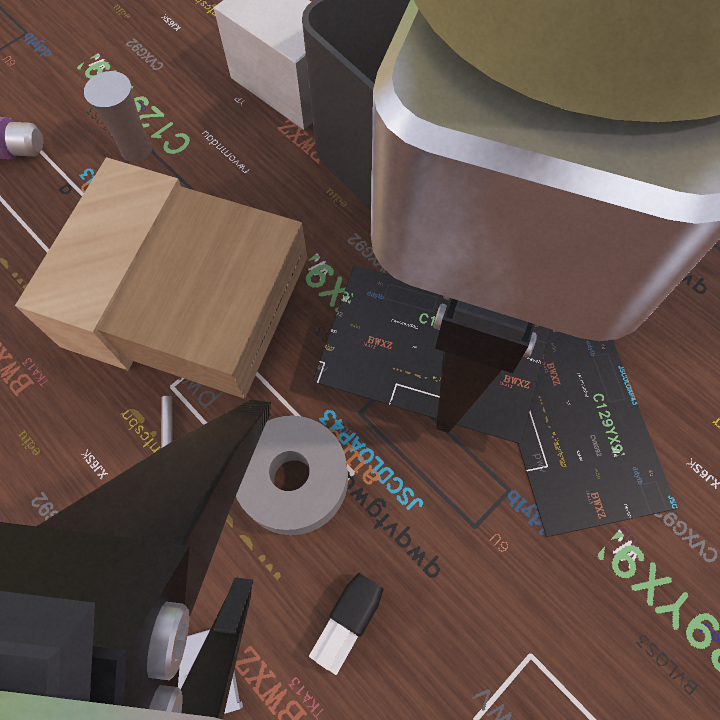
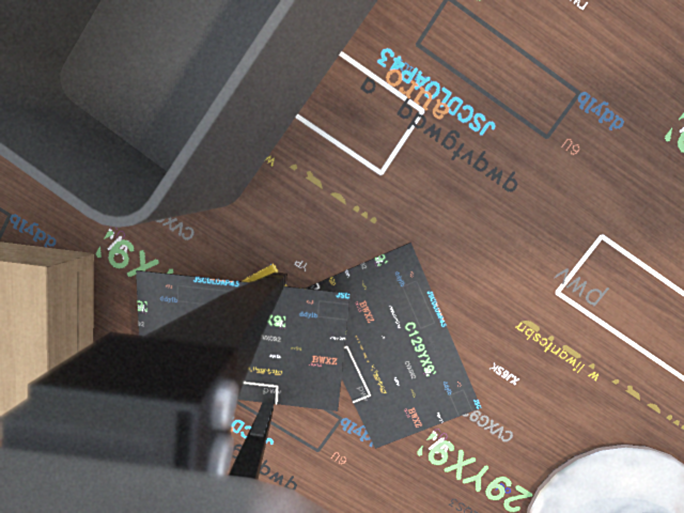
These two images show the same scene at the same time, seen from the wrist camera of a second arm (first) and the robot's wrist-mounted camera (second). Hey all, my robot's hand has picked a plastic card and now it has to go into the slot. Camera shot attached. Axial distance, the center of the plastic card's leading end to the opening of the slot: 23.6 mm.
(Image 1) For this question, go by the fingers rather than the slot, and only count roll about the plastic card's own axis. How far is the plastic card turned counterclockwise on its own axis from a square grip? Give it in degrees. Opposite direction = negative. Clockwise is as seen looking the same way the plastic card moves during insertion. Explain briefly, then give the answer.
Across its tip, its midline runs from [313, 378] to [352, 268]
Square in the fingers, that would run from [312, 376] to [353, 270]
So it's rolled about 5° counterclockwise
Answer: 5

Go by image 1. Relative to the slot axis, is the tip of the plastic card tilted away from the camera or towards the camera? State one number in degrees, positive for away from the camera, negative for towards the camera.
1

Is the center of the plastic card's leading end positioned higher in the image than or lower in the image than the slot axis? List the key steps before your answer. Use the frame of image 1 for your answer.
Tip at [333, 321], slot at [277, 308]
Gap along the axis ≈ 23.6 mm
Pushed straight in, it lands at [281, 305]
Its miss has a component of 4.6 px up in the image
Scale that way ≈ 2.39 px/mm
Offset = 4.6 / 2.39 = 1.9 mm
Answer: higher

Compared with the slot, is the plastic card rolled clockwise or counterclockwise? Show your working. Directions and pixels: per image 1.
Across its tip, its midline runs from [313, 378] to [352, 268]
Matched to the slot, that would run from [312, 376] to [353, 270]
So it's rolled about 5° counterclockwise
Answer: counterclockwise

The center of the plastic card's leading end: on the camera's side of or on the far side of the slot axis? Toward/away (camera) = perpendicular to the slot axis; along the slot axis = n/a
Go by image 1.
far side

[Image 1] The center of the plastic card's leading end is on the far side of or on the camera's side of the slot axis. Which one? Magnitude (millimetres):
far side, 4.5 mm

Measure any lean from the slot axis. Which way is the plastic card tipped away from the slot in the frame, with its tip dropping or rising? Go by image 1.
dropping

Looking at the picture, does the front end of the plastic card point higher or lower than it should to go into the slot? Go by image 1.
lower

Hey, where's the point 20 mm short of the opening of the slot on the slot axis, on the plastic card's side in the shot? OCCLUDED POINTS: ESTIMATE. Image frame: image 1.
[322, 322]

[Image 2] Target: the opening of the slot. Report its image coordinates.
[77, 335]

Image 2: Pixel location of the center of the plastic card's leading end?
[139, 331]

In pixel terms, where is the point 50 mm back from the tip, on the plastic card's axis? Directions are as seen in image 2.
[257, 345]

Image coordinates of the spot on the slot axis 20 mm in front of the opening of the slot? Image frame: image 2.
[126, 341]

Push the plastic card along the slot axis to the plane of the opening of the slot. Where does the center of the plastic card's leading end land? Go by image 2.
[83, 324]

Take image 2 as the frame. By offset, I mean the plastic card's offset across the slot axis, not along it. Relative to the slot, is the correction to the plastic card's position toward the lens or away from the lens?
Toward the lens
